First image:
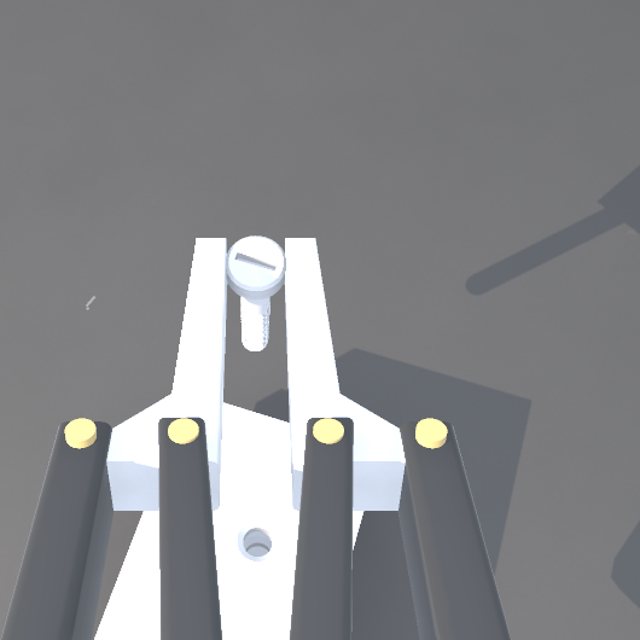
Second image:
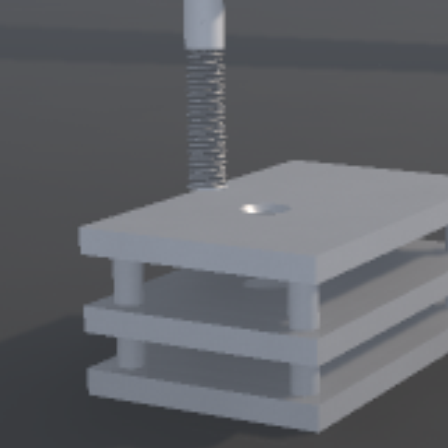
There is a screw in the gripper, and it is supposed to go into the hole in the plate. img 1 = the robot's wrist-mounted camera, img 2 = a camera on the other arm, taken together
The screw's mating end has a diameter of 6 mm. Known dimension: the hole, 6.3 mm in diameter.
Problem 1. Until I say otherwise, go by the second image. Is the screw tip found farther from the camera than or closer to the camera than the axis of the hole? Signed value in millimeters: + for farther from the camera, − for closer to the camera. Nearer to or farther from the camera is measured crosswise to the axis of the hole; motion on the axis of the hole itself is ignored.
-40.6
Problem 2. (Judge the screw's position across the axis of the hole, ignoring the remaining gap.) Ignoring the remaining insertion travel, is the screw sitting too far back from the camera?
No.
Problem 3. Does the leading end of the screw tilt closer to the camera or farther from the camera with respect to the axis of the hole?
Closer
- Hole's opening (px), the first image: (257, 540)
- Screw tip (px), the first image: (255, 339)
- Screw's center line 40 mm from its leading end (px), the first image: (256, 262)
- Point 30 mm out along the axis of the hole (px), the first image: (258, 501)
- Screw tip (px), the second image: (207, 188)
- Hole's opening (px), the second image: (265, 208)
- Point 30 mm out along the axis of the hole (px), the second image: (261, 39)
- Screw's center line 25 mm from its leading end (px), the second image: (203, 21)
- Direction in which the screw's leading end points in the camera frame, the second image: [-0.02, 0.97, 0.22]
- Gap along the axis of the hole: 12.0 mm
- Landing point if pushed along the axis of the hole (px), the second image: (210, 264)
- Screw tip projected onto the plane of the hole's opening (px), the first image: (255, 361)
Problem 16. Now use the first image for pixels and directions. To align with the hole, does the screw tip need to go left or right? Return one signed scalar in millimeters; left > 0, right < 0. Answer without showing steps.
-0.6
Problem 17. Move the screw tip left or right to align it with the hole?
Right
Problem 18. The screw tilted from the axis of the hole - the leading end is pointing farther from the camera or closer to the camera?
Farther
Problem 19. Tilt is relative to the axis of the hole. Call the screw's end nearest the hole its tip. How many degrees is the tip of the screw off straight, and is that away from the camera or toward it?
4°, away from the camera
